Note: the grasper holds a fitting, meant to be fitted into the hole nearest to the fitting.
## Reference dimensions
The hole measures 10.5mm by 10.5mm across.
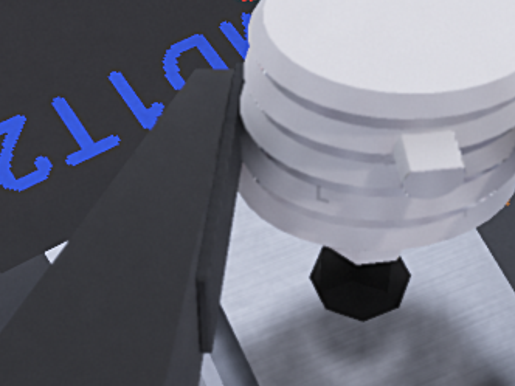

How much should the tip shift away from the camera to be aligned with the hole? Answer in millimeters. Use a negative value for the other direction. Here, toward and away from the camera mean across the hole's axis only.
0.0
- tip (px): (366, 223)
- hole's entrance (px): (360, 276)
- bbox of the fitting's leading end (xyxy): [319, 185, 413, 263]
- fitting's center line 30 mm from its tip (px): (407, 34)
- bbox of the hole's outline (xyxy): [311, 234, 409, 320]
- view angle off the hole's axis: 32°
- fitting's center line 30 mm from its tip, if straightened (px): (386, 41)
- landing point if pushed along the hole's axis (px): (360, 276)
